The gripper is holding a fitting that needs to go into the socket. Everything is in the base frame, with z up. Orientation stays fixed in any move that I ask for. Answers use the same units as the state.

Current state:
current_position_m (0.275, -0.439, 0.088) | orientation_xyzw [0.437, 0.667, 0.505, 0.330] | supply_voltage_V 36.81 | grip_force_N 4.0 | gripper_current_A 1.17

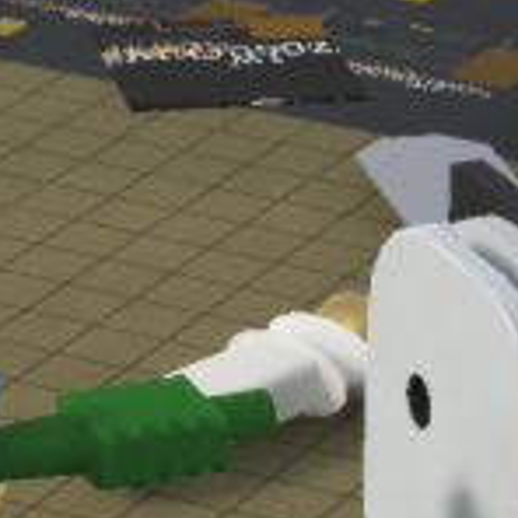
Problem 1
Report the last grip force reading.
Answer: 4.0 N
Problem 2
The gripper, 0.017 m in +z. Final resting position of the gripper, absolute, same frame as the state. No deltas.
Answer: (0.275, -0.439, 0.105)
